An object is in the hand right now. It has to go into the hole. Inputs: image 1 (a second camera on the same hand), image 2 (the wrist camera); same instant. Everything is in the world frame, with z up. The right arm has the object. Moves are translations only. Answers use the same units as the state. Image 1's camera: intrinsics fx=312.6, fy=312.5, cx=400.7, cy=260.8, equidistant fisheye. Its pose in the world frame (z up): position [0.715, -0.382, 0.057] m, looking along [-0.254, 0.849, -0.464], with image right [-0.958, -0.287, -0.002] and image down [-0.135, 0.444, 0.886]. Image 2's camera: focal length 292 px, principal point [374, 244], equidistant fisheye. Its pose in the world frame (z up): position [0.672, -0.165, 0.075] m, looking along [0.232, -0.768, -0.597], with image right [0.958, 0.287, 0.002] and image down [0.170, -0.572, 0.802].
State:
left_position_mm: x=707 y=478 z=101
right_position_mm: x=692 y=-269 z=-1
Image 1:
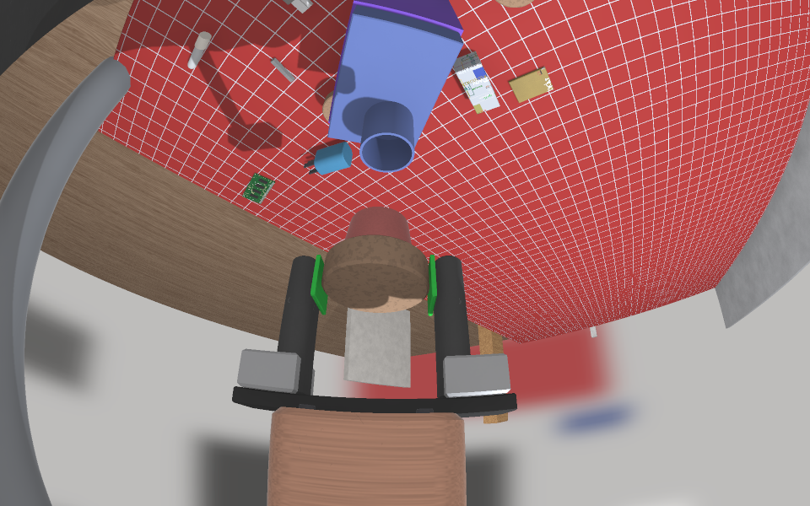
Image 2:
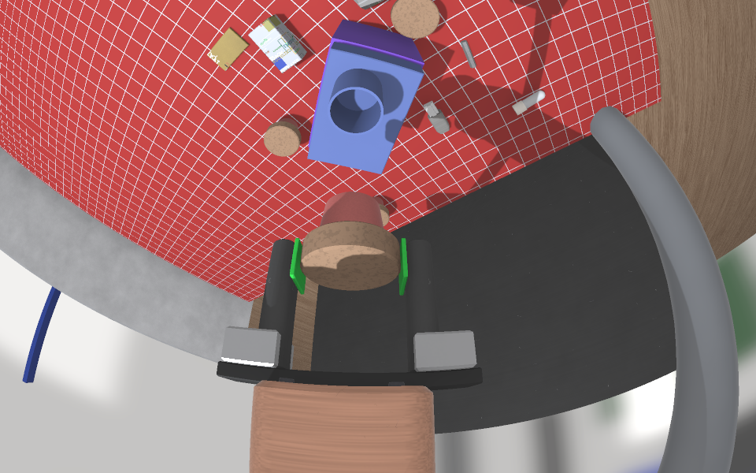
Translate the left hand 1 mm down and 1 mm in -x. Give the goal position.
x=706 y=478 z=100
